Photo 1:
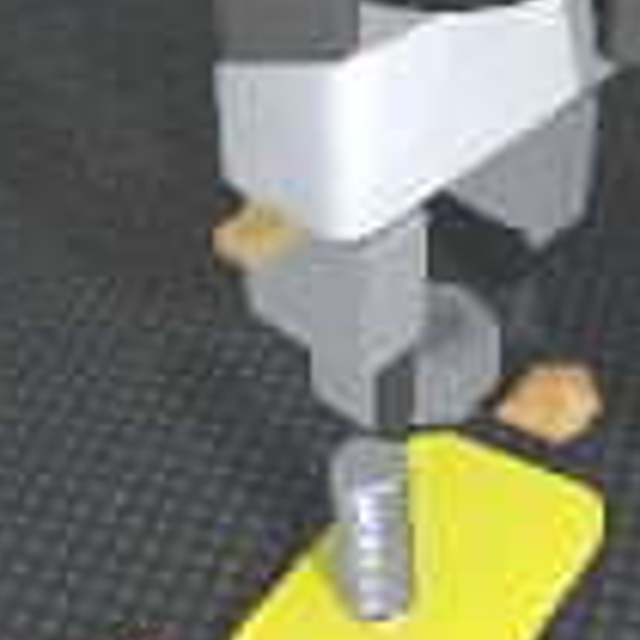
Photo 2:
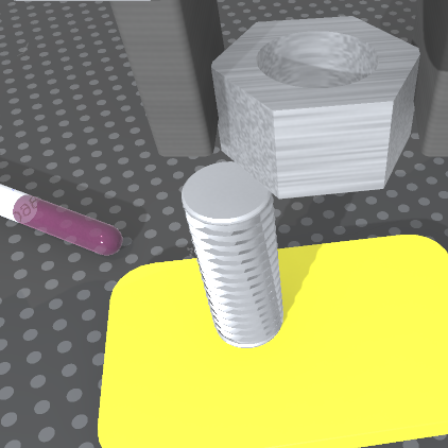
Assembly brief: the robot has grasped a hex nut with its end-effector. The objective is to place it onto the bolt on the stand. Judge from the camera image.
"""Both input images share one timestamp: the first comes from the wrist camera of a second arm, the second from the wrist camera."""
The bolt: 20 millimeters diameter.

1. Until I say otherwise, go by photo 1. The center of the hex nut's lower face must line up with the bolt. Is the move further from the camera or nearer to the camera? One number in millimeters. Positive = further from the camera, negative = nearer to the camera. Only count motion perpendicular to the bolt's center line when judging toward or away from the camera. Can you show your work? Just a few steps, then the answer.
Photo 1: leading end at [424, 381], bolt at [369, 462]
Photo 2: leading end at [317, 143], bolt at [226, 189]
Let g be the gap along the axis, d the offset away from photo 1's camera, and s the offset to the right in photo 1
s ≈ 14.3 mm
In photo 1 it looks 18.3 mm out along the axis: 0.72 g + 0.69 d - 0.02 s = 18.3
In photo 2 it looks 18.8 mm across the axis (right is positive): 0.86 d + 0.51 s = 18.8
Solving: g = 13.0 mm, d = 13.4 mm
Final answer: -13.4

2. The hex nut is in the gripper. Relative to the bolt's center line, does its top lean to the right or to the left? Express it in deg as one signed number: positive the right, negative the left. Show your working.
Leading end at [424, 381]
10 mm back along its center line: [420, 347]
If it were straight, that would be at [423, 348]
The difference has a component of 2.2 px to the left
At about 4.24 px/mm, that's 2.2 / 4.24 = 0.5 mm
Its top leans asin(0.5 / 10) = 3° that way, so its leading end points to the right
Final answer: -3

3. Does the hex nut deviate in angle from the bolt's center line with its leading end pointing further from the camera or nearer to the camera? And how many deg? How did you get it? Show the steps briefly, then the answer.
If it were straight, the hex nut would be seen about 49° from end-on
It's seen about 52° from end-on
Its top leans 52 - 49 = 3° further from the camera, so its leading end points nearer to the camera
Final answer: nearer, 3 degrees

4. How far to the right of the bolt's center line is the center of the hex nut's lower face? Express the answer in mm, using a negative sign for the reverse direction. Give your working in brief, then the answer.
Leading end at [424, 381], bolt at [369, 462]
Gap along the axis ≈ 12.8 mm
Pushed straight on, it lands at [426, 420]
Its miss has a component of 59.1 px to the right
Scale that way ≈ 4.12 px/mm
Offset = 59.1 / 4.12 = 14.3 mm
Final answer: 14.3
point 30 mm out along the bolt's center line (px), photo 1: [361, 365]
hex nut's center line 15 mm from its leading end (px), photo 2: [317, 68]
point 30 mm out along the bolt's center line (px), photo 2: [202, 56]
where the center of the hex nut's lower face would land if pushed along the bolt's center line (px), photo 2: [317, 193]
